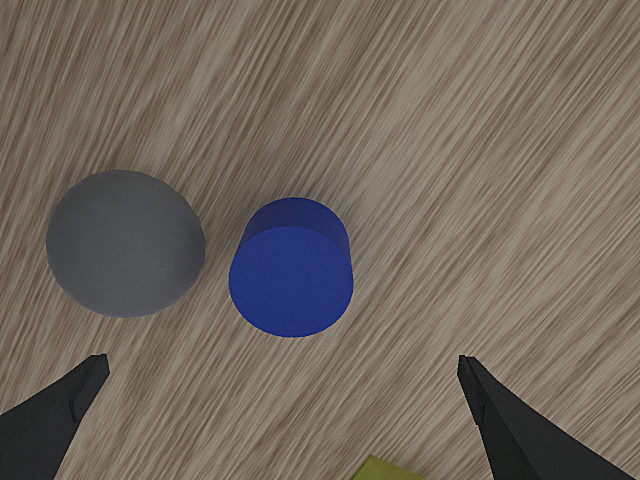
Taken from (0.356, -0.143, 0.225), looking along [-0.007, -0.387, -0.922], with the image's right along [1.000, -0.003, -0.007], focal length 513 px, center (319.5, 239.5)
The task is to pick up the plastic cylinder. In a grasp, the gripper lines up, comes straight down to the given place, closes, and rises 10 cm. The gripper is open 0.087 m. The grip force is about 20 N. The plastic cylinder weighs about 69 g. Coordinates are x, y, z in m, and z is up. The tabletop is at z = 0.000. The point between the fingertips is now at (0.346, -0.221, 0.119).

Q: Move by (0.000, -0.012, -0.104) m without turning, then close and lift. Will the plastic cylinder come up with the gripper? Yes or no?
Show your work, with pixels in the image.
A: Open fingertips: (202, 244) and (398, 244)
Their height above the table: 0.015 m
Way in: clear.
The fingers overlap it by 0.022 m from their tips.
Width at the pads: 0.049 m
Once gripped, the pads press on it about 15° from head-on.
Weight: about 69 g
Center of mass: (293, 265), 0.009 m horizontally from the middle of where it's gripped
The pads can hold that.
Answer: Yes
